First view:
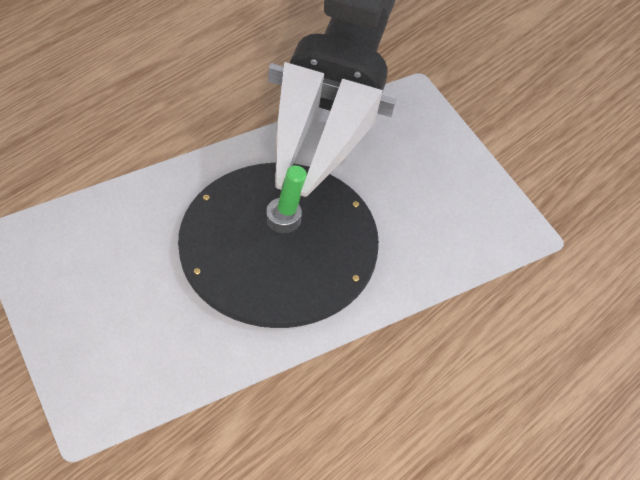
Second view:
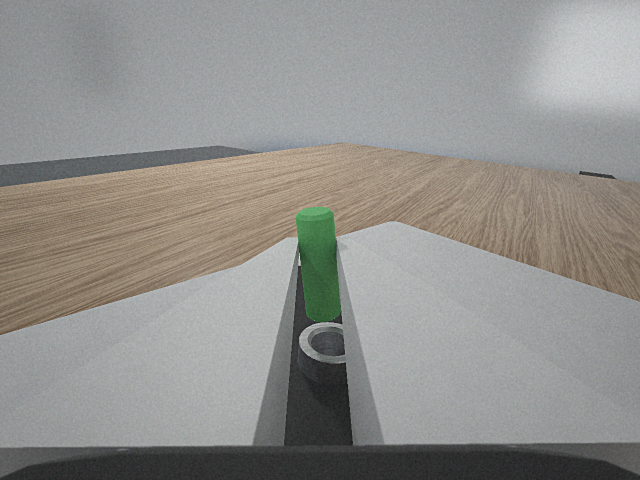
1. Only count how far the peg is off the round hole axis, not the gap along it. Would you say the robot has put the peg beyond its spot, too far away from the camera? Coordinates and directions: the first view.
No
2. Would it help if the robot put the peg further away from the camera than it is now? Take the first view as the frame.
Yes
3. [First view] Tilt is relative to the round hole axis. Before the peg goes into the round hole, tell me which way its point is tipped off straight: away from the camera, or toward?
Away
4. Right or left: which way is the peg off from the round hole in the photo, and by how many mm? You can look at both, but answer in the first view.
Right, 2 mm
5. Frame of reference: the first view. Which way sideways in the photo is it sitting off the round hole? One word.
right
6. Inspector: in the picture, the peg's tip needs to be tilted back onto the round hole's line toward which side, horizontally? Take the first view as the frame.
Right
